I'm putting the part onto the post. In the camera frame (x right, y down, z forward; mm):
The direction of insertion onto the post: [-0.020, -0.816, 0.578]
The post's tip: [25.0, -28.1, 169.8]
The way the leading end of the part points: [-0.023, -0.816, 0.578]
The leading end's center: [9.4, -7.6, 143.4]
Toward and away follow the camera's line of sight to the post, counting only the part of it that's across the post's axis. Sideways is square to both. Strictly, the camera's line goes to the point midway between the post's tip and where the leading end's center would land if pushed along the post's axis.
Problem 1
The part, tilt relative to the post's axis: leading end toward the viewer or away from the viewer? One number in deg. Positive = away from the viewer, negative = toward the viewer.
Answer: 0
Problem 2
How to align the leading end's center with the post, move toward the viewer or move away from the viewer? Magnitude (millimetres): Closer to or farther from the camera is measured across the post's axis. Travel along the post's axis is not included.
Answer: 12 mm away
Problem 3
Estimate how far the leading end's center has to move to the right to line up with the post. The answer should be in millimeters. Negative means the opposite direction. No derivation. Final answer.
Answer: +14
